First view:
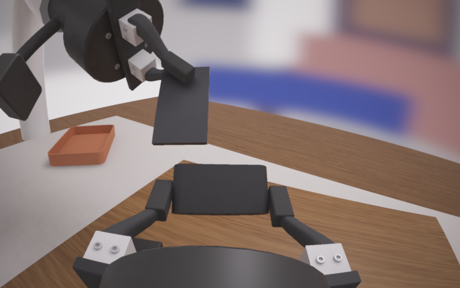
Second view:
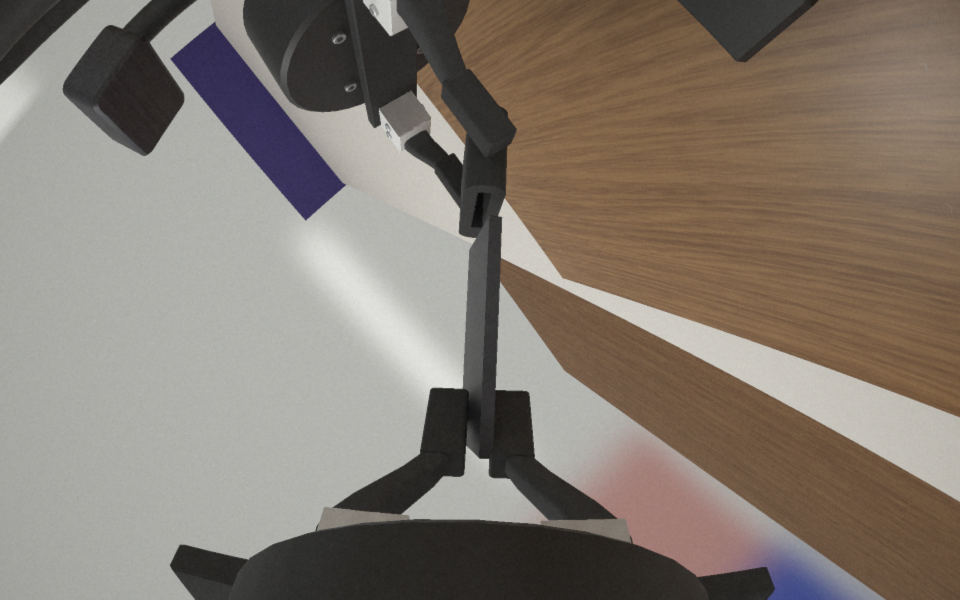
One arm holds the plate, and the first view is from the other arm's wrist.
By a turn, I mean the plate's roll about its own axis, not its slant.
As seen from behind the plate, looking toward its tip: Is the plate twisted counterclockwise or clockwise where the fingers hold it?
Clockwise

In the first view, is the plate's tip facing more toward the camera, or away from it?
Toward

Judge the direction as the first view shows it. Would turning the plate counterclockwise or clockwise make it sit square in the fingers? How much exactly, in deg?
Clockwise, 9.6°
